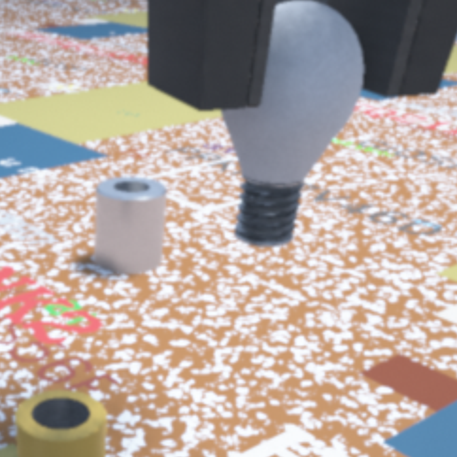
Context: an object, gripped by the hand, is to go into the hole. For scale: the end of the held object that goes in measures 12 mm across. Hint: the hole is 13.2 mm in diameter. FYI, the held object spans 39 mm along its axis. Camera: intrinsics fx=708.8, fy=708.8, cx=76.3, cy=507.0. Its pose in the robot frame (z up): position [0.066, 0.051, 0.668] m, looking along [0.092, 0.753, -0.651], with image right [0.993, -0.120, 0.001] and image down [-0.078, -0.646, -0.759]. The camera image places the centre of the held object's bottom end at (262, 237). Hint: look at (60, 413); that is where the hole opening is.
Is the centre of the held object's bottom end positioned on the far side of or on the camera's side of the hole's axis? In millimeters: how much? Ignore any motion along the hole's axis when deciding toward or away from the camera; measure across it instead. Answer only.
far side, 14.1 mm
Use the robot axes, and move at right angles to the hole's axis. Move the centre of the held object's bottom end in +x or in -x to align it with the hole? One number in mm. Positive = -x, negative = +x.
41.5
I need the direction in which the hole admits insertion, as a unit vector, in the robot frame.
[0.00, 0.00, -1.00]
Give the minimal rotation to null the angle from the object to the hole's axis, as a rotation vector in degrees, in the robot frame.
[0, 0, 0]
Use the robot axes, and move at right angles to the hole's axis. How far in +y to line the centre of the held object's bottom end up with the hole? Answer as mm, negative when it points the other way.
-4.3
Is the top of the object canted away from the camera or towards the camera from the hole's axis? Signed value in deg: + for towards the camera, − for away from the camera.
0.0
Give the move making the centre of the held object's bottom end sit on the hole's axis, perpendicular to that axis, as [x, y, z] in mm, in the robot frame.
[-41.5, -4.3, 0.0]
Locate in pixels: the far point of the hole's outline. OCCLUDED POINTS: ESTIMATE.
(64, 397)
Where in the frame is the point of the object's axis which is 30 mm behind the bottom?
(292, 62)
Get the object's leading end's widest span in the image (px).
59 px
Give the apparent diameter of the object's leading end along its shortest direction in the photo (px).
20 px
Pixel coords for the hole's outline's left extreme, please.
(31, 411)
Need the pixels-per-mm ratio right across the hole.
4.5
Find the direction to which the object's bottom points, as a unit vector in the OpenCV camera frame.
[0.00, 0.76, 0.65]
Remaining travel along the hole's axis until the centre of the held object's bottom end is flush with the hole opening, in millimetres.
35.5 mm
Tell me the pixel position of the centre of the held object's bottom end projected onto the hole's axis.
(58, 255)
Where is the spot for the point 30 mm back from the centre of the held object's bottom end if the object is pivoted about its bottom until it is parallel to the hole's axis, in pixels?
(292, 62)
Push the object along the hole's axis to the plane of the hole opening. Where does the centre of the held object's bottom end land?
(236, 391)
